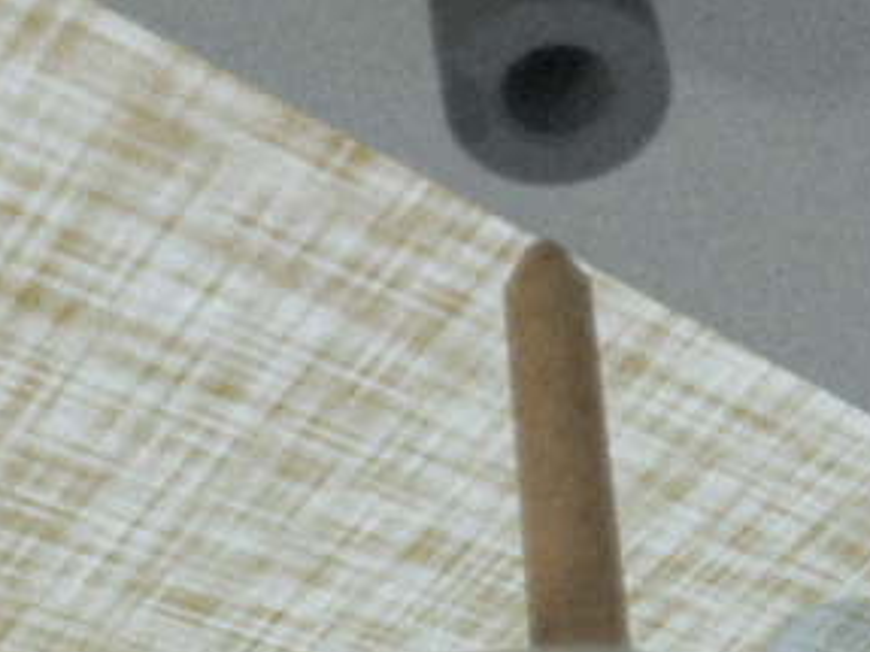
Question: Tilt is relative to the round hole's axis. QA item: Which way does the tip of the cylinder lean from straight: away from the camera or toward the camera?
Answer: The tip leans 7° toward the camera.
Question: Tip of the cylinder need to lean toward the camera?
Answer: No
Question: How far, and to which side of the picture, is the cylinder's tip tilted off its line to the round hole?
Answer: 4° to the right
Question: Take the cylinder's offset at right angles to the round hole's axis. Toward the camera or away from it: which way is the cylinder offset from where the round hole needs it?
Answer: Away
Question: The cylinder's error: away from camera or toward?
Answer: Away from the camera.
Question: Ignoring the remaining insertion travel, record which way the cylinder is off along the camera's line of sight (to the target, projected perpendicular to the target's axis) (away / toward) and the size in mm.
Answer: Away, 4.6 mm
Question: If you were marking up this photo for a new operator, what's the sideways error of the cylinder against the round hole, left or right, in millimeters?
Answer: Left, 2.3 mm
